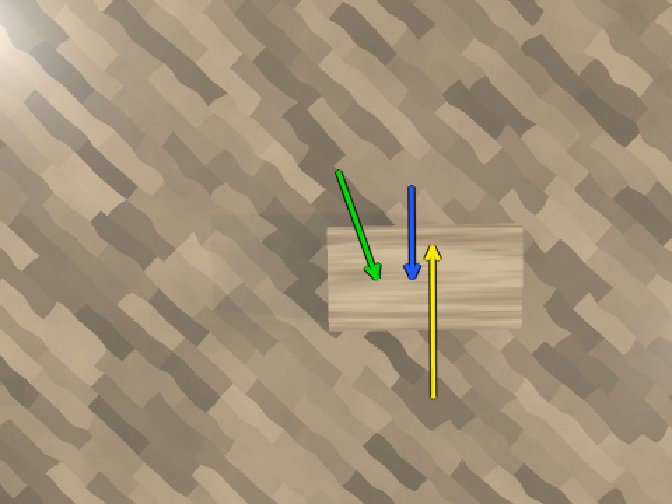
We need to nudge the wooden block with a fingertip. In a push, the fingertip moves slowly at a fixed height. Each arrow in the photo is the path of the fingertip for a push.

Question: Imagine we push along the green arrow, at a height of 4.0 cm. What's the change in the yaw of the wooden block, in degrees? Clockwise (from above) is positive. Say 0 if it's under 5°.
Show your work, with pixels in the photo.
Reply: The push goes from (338, 172) to (376, 277).
In the photo, it goes mostly down.
The center of mass is at (417, 278).
The push's line passes left of the center of mass.
Pushing down, left of the center of mass, turns it counterclockwise.
Answer: -24
